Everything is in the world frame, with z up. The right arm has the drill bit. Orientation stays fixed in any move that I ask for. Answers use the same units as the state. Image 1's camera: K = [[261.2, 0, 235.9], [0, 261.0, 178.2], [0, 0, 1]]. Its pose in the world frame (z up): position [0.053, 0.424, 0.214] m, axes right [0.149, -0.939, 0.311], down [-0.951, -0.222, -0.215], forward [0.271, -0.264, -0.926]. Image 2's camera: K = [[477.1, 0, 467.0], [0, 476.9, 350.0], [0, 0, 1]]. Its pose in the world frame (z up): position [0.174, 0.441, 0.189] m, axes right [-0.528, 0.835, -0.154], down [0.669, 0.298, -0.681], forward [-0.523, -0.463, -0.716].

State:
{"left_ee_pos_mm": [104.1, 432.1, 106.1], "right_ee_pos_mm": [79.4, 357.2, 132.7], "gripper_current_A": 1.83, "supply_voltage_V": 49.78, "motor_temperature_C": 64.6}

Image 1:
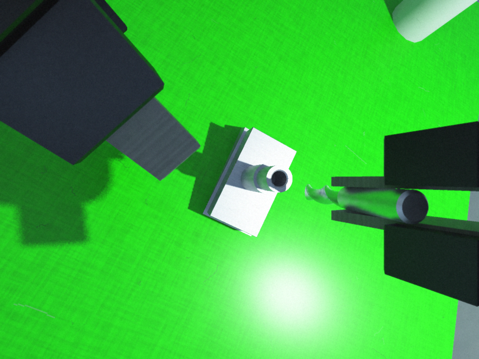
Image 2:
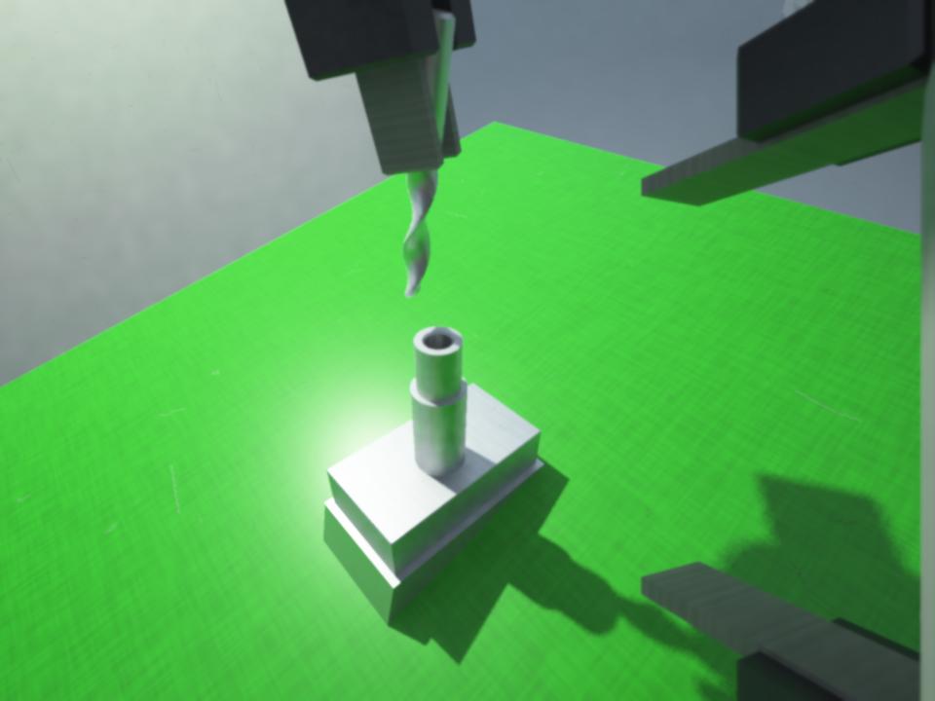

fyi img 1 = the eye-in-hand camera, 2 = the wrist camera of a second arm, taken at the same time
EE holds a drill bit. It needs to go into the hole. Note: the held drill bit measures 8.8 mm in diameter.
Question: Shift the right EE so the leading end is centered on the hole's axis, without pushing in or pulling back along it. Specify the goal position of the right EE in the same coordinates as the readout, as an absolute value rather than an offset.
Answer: [83.7, 370.2, 133.0]

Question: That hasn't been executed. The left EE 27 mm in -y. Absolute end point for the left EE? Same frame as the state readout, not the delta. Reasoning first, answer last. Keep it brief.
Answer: Now at [104.1, 432.1, 106.1]
Move by [0.0, -27.0, 0.0]
x: 104.1 + 0.0 = 104.1
y: 432.1 - 27.0 = 405.1
z: 106.1 + 0.0 = 106.1
Answer: [104.1, 405.1, 106.1]
